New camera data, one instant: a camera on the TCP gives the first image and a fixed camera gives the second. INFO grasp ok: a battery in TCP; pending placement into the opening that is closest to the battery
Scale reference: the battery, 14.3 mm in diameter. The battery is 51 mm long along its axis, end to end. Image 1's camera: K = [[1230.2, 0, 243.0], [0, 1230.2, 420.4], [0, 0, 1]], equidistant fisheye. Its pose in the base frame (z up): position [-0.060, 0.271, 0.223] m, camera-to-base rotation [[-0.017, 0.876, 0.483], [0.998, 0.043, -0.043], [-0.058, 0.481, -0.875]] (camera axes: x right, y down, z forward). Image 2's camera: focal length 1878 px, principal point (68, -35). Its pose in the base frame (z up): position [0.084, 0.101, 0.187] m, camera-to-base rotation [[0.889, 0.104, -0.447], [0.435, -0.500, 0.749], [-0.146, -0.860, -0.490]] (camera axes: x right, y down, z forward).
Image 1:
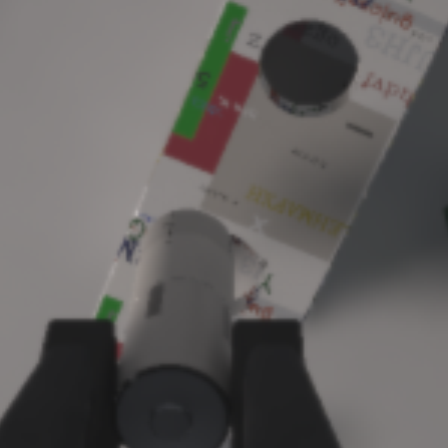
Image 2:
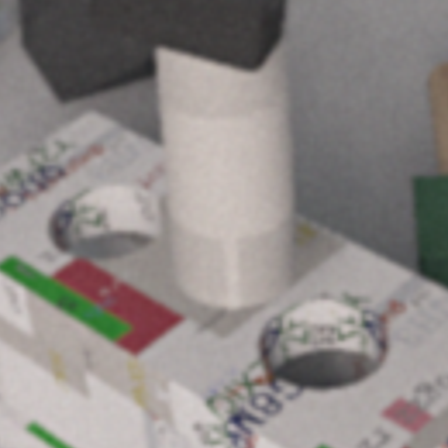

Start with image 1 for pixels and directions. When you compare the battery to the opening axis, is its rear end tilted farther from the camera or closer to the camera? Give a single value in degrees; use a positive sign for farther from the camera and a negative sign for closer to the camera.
+1.3
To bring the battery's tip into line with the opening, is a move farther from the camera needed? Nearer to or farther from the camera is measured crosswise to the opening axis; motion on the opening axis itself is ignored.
yes
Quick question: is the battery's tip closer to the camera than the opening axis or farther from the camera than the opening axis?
closer
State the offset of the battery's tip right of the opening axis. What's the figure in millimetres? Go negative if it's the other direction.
-5
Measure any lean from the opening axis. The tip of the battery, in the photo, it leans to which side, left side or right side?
left
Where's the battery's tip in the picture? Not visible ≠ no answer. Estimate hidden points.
(188, 251)
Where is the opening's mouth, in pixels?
(215, 275)
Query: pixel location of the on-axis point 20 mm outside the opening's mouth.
(204, 325)
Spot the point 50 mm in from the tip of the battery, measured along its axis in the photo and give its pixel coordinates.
(171, 418)
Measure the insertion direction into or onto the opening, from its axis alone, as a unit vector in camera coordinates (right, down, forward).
[0.06, -0.48, 0.87]
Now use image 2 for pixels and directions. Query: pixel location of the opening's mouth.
(323, 344)
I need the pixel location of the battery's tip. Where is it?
(235, 271)
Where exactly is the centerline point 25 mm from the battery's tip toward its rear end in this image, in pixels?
(224, 87)
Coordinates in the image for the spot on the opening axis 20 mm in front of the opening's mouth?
(309, 209)
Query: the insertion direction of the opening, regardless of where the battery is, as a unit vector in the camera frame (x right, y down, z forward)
[0.15, 0.86, 0.49]
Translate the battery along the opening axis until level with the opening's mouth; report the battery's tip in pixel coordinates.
(245, 347)
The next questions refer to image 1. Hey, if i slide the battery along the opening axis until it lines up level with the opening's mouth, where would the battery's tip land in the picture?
(195, 225)
